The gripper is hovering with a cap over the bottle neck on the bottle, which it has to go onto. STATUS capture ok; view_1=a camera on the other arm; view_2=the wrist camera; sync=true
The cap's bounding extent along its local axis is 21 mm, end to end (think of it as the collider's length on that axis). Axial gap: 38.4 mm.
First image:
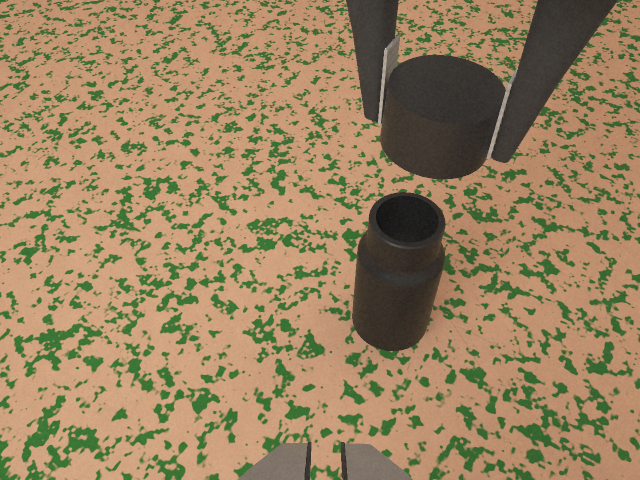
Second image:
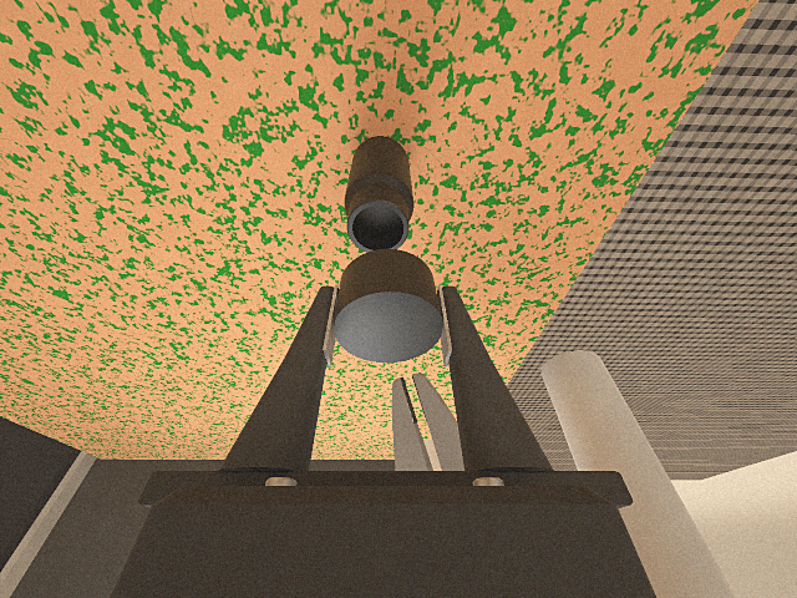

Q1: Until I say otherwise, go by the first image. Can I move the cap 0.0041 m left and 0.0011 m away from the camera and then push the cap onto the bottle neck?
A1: Not yet. Tilt the cap's rear end 2° left, pivoting on its leading end. Then make that move, and guide it straight on.
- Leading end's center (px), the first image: [433, 142]
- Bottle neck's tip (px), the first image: [407, 218]
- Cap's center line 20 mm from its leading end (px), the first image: [446, 89]
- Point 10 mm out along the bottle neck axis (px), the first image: [410, 199]
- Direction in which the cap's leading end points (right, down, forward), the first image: [-0.03, 0.66, 0.75]
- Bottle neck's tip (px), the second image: [378, 229]
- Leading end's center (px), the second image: [387, 288]
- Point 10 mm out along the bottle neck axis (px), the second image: [377, 242]
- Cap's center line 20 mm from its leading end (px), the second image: [388, 329]
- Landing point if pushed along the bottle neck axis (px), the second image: [387, 229]
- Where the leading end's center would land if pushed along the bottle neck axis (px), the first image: [417, 222]
